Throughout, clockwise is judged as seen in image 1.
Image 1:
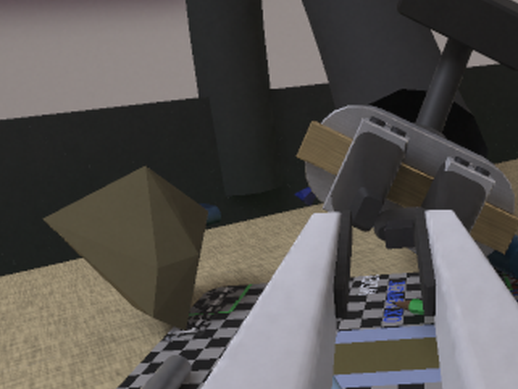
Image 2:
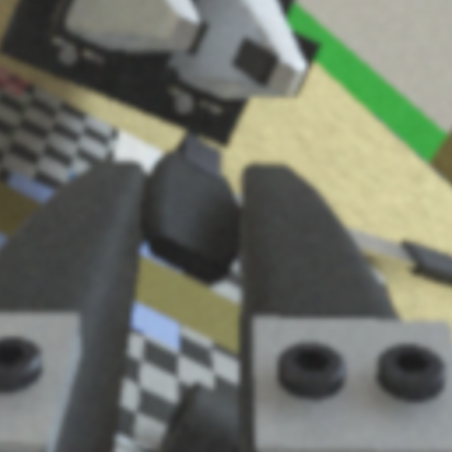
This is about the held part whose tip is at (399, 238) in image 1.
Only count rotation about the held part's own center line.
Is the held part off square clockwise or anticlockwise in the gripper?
anticlockwise
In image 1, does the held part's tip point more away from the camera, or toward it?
toward
